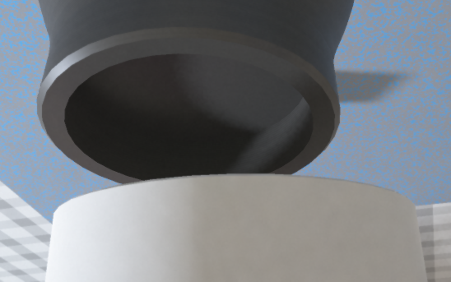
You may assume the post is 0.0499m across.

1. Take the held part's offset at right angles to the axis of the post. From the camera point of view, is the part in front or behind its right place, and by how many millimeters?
Behind, 5 mm
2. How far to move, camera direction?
5 mm toward the camera.
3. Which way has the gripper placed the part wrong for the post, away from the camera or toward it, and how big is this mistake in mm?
Away from the camera, 5 mm.
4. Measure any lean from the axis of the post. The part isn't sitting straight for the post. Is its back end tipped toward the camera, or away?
Away
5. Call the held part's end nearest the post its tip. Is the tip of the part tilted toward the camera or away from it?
toward
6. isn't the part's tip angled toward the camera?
yes
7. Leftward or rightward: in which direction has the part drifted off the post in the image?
Rightward
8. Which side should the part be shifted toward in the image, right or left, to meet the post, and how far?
Left, 8 mm
